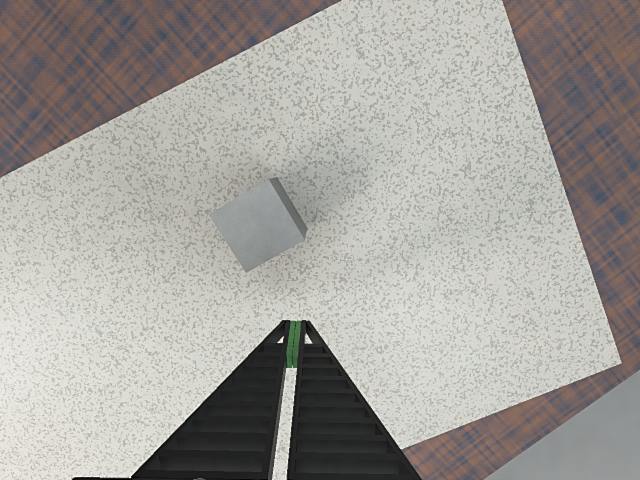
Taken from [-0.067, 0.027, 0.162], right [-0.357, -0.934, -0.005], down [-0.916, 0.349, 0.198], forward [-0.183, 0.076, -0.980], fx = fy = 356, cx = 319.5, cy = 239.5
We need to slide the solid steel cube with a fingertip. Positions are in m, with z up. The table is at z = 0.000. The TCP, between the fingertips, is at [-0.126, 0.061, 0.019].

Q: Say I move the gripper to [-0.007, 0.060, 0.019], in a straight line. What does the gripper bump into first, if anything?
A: The solid steel cube
